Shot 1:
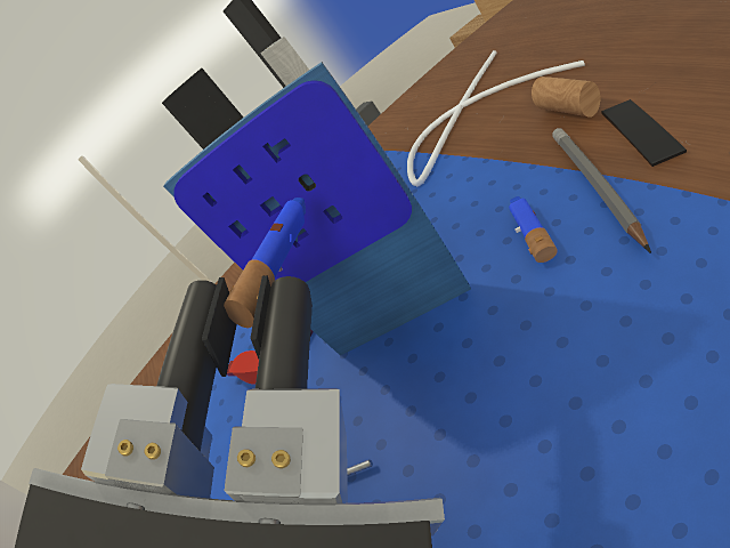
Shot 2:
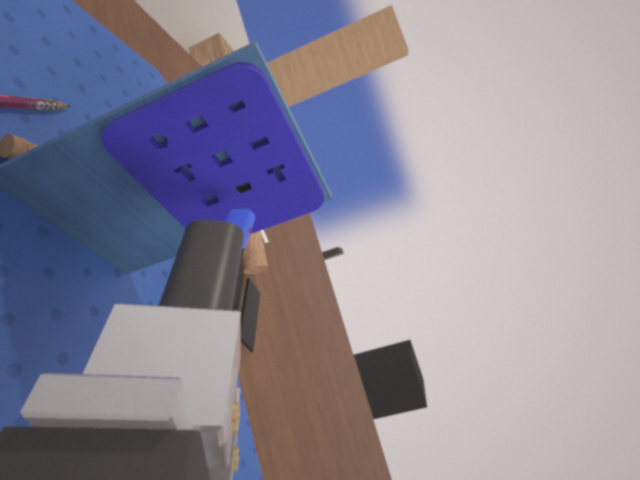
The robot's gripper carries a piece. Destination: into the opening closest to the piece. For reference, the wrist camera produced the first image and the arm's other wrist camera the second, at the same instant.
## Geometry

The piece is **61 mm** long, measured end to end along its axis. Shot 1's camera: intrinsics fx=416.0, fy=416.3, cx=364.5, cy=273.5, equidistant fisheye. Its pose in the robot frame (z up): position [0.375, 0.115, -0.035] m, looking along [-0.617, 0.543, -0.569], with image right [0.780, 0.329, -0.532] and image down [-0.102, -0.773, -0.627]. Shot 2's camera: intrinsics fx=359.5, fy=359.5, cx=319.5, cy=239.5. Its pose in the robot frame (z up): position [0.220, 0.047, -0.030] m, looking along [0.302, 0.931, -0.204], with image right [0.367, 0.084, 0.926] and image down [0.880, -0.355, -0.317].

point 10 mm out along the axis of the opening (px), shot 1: (306, 192)
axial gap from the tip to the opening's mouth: 22 mm
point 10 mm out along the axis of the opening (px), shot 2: (243, 199)
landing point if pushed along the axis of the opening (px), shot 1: (302, 181)

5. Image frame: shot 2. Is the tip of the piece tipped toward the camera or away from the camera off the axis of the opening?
away
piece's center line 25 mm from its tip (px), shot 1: (278, 242)
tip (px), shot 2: (243, 211)
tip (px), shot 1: (300, 204)

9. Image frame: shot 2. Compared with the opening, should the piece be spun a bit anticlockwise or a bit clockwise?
anticlockwise

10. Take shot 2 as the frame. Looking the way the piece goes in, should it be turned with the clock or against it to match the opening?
Against it
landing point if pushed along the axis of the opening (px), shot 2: (245, 185)
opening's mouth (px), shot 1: (307, 182)

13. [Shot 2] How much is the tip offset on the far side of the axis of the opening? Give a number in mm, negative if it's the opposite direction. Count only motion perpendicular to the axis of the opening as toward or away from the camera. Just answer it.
-2

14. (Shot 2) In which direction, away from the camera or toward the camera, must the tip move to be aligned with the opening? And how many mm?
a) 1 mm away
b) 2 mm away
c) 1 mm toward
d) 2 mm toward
b

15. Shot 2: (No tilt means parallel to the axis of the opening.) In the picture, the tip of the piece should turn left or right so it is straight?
left

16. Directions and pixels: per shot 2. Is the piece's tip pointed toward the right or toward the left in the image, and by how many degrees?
Toward the right, 8°
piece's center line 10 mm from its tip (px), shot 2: (240, 219)
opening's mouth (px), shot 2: (243, 187)
